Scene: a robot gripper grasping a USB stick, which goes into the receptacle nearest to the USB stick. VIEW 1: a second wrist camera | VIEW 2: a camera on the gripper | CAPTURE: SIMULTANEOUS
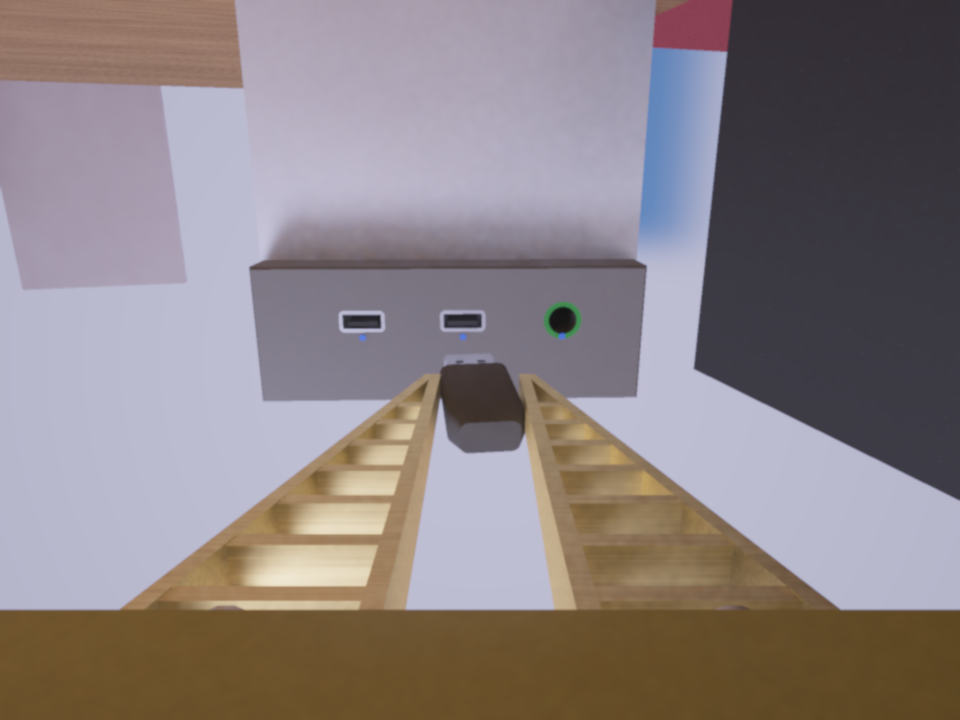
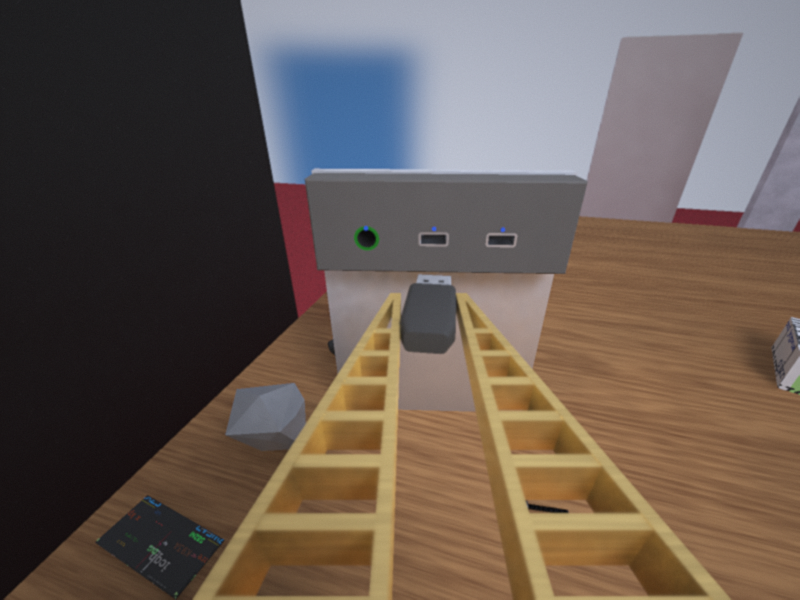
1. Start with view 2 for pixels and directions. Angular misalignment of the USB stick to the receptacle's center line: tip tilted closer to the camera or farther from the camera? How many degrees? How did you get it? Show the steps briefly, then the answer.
If it were straight, the USB stick would be seen about 26° from end-on
It's seen about 23° from end-on
Its back end leans 26 - 23 = 3° closer to the camera, so its tip points farther from the camera
Final answer: Farther, 3 degrees
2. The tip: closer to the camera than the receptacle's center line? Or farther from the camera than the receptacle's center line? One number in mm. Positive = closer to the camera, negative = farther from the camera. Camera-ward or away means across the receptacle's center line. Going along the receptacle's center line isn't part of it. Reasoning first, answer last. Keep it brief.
View 2: tip at [434, 280], receptacle at [433, 239]
View 1: tip at [468, 362], receptacle at [462, 321]
Let g be the gap along the axis, d the offset away from view 2's camera, and s the offset to the right in view 2
s ≈ -1.0 mm
In view 2 it looks 14.9 mm out along the axis: 0.33 g + 0.94 d + 0.01 s = 14.9
In view 1 it looks 10.4 mm out along the axis: 0.23 g - 0.97 d + 0.08 s = 10.4
Solving: g = 45.3 mm, d = -0.1 mm
Final answer: 0.1
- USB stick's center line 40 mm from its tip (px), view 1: [489, 432]
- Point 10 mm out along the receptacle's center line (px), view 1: [463, 328]
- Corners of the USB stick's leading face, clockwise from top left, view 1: [444, 354], [491, 353], [491, 369], [444, 371]
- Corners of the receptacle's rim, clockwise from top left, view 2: [420, 234], [446, 234], [446, 244], [420, 244]
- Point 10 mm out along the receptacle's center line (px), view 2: [434, 246]
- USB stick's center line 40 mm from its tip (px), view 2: [426, 339]
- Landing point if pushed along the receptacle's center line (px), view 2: [431, 239]
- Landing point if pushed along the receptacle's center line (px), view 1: [465, 321]
